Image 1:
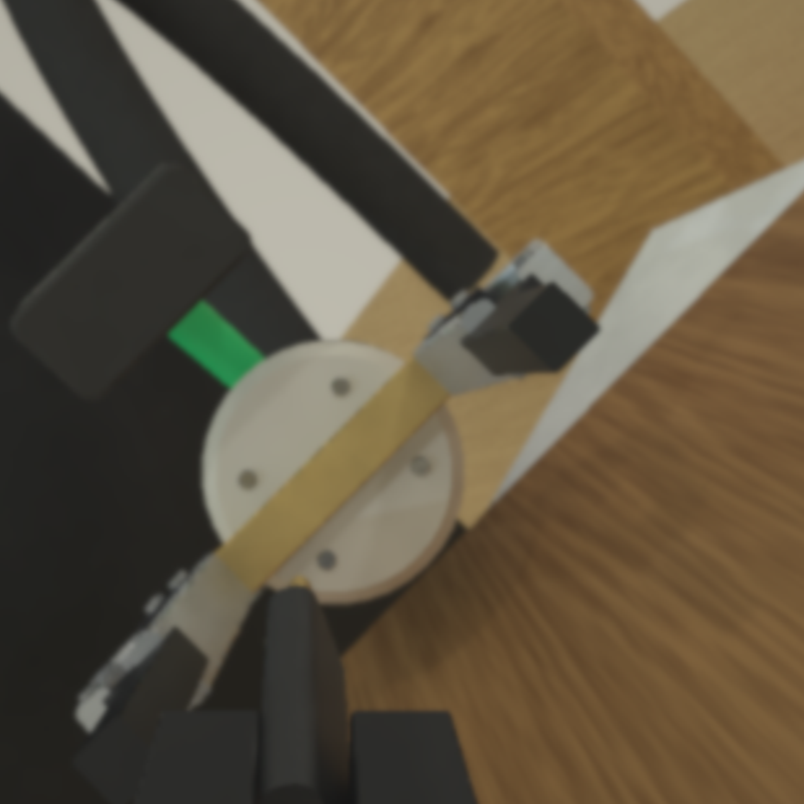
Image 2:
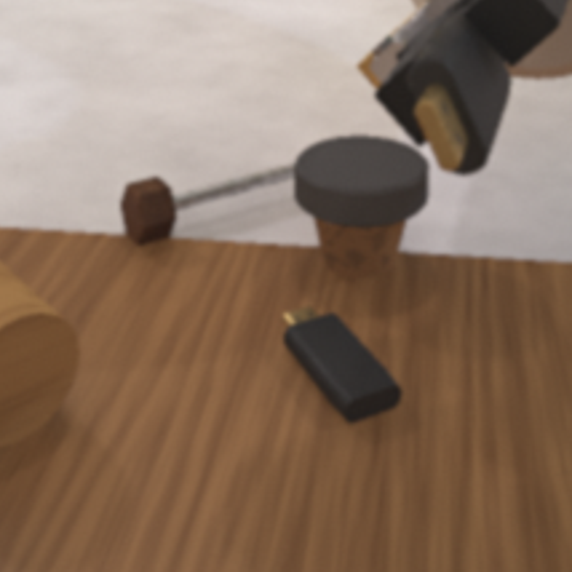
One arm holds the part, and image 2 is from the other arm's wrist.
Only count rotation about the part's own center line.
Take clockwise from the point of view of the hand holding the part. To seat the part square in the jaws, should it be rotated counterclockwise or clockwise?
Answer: Clockwise
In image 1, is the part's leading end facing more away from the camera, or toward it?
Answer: Away
